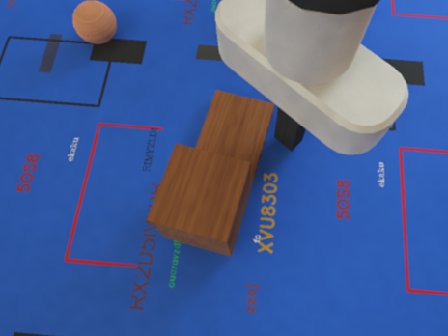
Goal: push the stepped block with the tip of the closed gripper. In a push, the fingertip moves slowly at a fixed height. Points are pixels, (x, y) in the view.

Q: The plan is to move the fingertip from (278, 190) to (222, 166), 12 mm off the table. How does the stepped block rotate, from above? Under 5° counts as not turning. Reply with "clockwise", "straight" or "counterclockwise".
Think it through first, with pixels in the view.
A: In the view, it goes mostly left.
The center of mass is at (212, 187). Projected to the push's height, it's at (214, 194).
The push's line passes above the center of mass.
Pushing left, above the center of mass, turns it counterclockwise.
Answer: counterclockwise
